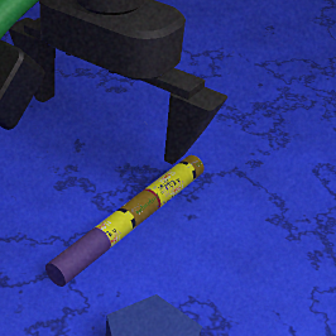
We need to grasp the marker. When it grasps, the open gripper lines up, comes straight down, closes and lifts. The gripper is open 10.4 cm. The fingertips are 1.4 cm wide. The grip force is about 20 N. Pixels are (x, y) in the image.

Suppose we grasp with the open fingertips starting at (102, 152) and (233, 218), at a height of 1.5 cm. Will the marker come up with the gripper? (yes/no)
no
